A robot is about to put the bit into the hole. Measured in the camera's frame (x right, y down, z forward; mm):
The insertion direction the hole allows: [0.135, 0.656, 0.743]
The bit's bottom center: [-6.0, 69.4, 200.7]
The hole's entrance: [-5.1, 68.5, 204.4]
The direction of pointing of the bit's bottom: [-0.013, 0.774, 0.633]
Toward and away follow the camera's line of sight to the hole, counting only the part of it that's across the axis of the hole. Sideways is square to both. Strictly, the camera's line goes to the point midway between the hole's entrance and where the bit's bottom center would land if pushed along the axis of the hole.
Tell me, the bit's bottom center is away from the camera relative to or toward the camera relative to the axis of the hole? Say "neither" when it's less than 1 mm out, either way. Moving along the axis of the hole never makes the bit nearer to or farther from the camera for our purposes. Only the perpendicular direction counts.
Toward
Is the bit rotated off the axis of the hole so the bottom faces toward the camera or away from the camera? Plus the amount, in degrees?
Toward, 5.7 deg
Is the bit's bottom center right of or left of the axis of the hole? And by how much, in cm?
Left, 0.2 cm
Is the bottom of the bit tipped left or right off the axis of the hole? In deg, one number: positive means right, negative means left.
-11.2
